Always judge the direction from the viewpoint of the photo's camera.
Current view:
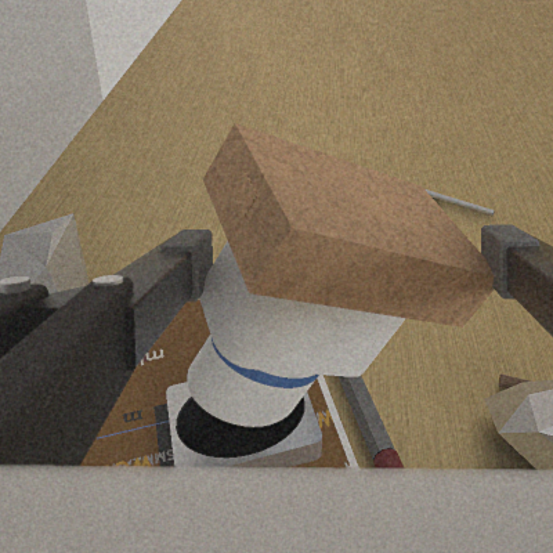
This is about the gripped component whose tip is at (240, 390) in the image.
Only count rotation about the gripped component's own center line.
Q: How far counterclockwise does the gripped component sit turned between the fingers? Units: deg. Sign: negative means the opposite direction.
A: 27
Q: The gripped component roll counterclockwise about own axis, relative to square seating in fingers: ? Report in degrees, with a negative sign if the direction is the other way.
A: 27
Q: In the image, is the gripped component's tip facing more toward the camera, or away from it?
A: away
